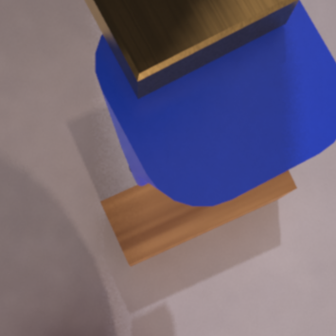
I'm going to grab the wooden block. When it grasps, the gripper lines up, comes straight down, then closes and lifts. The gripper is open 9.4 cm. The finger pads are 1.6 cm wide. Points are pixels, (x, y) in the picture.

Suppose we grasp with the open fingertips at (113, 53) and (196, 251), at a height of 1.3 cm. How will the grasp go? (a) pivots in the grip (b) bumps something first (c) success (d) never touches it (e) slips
c
